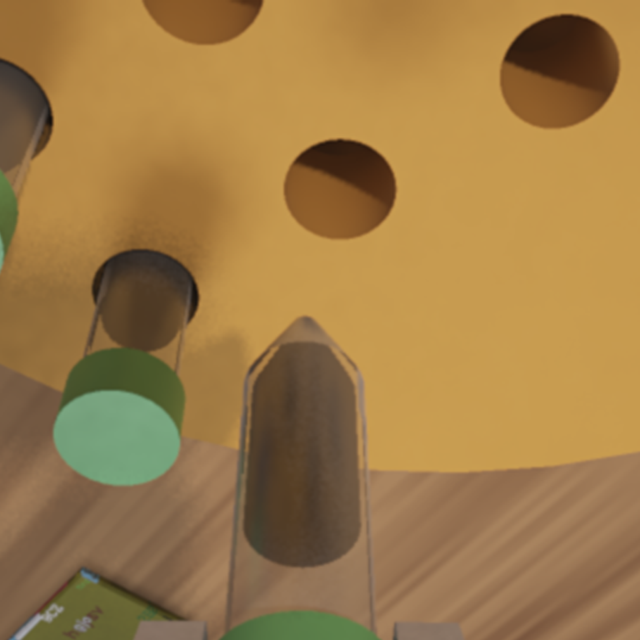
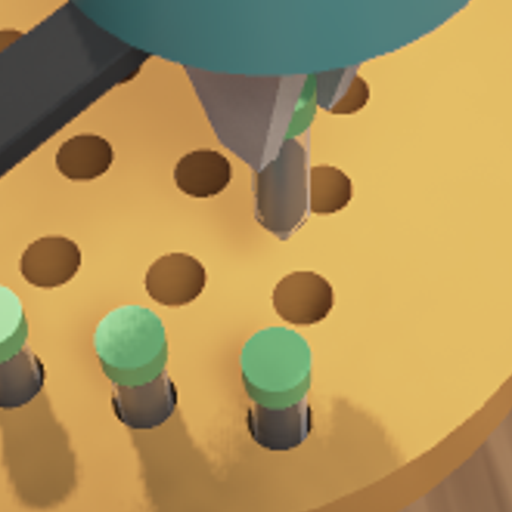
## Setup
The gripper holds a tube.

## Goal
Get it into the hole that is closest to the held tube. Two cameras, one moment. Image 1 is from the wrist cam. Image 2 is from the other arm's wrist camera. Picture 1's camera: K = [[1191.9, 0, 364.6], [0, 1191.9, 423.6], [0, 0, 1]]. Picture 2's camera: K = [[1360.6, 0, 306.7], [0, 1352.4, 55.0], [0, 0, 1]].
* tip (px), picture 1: [305, 327]
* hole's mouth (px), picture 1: [340, 190]
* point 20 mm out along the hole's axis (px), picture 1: [342, 270]
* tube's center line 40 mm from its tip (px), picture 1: [301, 594]
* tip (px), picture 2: [283, 234]
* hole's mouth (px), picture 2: [302, 297]
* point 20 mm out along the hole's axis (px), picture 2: [302, 257]
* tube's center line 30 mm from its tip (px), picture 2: [280, 161]
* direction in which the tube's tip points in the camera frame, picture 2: [0.01, 0.62, 0.78]
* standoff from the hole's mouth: 3.4 cm
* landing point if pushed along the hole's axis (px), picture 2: [286, 306]
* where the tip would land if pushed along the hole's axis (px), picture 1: [307, 180]

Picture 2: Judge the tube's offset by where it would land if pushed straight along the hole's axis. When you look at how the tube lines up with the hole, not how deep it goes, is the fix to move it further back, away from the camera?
Yes

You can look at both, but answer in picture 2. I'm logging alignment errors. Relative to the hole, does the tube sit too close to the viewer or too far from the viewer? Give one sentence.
It sits too close to the viewer.

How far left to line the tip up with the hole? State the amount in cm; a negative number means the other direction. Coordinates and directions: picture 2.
-0.4

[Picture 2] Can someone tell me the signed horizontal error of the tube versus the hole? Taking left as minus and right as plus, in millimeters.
-4 mm

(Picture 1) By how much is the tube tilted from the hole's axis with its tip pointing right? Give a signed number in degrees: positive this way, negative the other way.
0

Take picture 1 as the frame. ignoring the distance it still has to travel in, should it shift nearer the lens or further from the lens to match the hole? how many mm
further from the lens, 2 mm

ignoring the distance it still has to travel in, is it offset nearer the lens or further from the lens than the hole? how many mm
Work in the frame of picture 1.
nearer the lens, 2 mm
